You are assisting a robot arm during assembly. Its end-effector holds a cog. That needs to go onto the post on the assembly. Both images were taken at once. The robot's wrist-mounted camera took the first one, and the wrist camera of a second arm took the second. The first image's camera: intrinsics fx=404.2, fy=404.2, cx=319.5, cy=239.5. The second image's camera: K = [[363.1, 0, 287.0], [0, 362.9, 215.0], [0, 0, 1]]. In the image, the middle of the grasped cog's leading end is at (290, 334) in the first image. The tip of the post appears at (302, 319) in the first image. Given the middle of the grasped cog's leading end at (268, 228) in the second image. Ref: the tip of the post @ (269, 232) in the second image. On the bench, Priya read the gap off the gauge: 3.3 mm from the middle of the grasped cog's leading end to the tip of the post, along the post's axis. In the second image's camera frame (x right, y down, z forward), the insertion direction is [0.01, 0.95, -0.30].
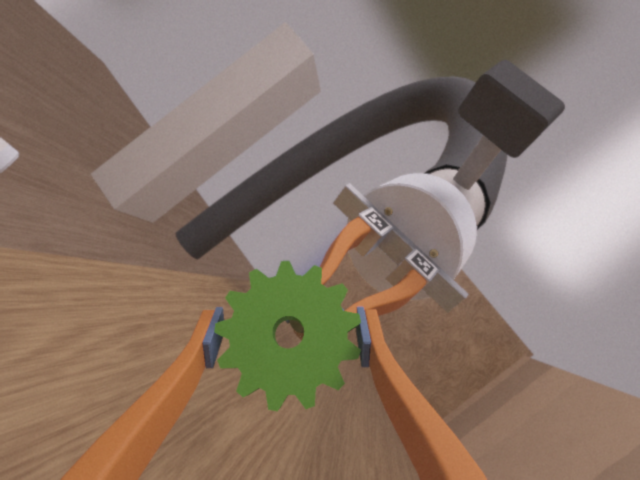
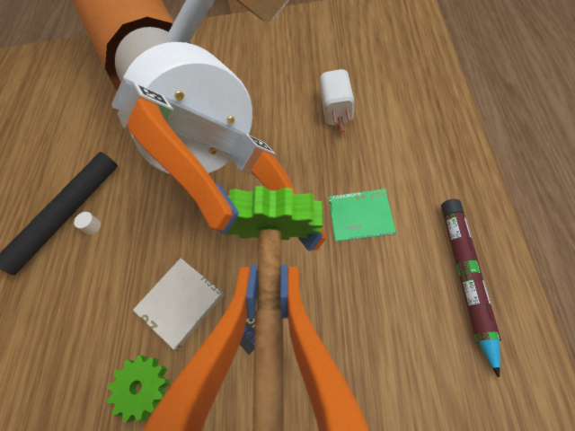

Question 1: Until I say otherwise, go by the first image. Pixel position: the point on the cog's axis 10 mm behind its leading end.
(288, 331)

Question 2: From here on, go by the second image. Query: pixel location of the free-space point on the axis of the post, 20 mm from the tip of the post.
(270, 184)

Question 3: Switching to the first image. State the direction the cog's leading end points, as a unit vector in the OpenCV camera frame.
[-0.01, 0.31, 0.95]

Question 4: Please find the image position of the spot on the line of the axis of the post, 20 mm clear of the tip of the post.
(300, 313)

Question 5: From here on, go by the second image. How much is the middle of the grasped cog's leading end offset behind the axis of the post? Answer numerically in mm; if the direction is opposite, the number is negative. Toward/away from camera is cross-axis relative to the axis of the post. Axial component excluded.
6.3

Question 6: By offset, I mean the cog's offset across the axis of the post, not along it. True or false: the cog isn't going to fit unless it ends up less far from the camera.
True

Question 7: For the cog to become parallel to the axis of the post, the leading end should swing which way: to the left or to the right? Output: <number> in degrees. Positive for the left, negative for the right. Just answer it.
-0.9

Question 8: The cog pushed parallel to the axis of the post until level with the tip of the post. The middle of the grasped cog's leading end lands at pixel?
(267, 236)

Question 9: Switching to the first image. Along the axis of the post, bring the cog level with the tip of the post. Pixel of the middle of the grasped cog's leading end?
(290, 335)

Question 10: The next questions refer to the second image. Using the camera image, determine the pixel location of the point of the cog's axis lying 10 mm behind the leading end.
(268, 205)

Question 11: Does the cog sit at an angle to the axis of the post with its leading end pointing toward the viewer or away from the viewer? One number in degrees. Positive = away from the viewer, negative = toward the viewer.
1.6

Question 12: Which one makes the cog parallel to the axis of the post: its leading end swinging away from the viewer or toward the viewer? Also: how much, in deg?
1.6 deg toward

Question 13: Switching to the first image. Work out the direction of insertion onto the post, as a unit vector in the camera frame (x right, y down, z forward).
[0.00, 0.28, 0.96]
